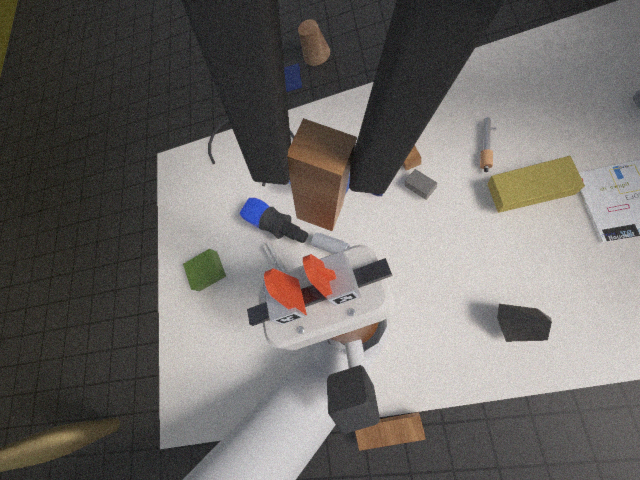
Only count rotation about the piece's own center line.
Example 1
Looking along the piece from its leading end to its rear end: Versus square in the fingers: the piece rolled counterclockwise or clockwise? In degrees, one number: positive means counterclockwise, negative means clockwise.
16

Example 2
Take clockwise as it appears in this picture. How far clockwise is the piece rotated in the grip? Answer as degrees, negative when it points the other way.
16

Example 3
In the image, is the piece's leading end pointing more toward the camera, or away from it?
away

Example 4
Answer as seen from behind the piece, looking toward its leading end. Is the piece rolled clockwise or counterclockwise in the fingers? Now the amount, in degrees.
clockwise, 16°
